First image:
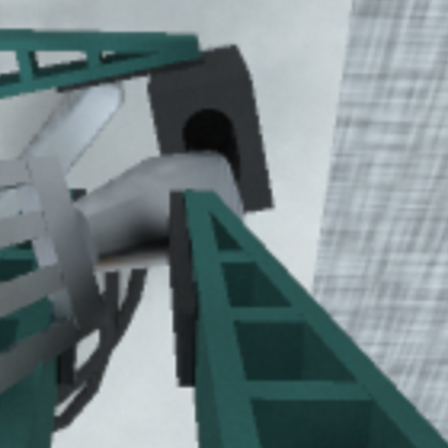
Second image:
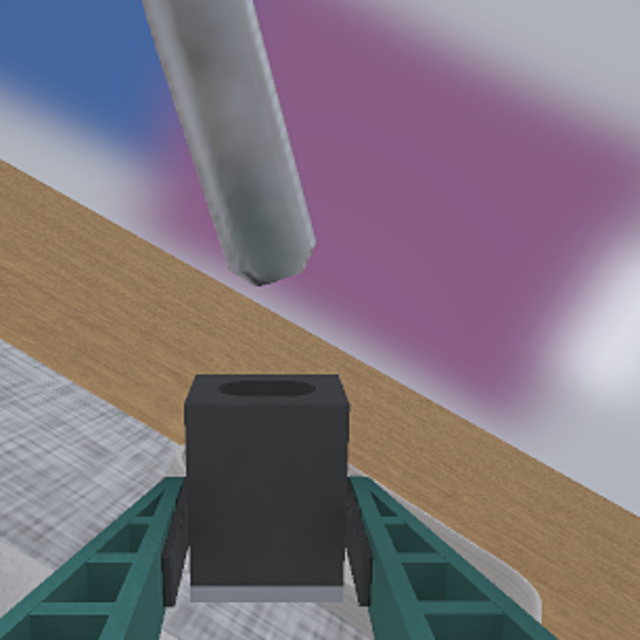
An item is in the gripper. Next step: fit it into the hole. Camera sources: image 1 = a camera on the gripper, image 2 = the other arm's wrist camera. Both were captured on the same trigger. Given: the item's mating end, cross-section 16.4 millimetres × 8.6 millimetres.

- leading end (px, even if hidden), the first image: (218, 192)
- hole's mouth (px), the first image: (212, 152)
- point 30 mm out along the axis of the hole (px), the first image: (221, 196)
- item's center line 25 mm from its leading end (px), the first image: (192, 201)
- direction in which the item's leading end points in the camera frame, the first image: [0.25, 0.02, 0.97]
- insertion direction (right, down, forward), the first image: [0.01, -0.22, 0.97]
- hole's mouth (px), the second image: (267, 388)
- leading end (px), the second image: (278, 276)
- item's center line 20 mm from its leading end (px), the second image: (245, 165)
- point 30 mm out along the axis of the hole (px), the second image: (266, 225)
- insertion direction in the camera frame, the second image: [0.00, 0.96, 0.28]
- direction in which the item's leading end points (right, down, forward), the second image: [0.28, 0.85, 0.45]
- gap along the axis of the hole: 21.1 mm
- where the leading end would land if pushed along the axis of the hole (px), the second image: (277, 388)
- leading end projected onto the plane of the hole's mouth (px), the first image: (211, 161)

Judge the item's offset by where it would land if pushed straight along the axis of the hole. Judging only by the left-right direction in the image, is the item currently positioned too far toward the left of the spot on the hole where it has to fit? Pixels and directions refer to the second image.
No

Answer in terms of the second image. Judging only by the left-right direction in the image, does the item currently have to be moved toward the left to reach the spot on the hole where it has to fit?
Yes

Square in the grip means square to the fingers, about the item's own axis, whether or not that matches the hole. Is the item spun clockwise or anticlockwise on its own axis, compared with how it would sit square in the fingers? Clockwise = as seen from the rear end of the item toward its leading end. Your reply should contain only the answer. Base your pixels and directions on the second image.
anticlockwise

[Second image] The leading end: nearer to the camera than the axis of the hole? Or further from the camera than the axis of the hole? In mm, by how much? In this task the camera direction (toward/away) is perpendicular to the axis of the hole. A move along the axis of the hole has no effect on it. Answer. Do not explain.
0.4 mm nearer

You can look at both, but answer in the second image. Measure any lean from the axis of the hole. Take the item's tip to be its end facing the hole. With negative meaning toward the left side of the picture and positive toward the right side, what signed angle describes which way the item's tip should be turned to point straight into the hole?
-16°

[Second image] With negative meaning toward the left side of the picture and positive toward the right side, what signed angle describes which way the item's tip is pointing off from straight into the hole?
+16°

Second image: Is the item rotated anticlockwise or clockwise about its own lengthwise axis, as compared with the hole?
anticlockwise

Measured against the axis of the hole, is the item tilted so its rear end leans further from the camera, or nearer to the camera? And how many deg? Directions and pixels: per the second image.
11° nearer

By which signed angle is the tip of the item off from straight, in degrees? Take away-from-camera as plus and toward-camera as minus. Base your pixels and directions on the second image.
+11°

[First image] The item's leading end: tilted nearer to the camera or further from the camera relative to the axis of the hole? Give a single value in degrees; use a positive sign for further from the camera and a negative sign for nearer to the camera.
17

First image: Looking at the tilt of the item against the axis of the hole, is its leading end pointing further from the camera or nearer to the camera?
further
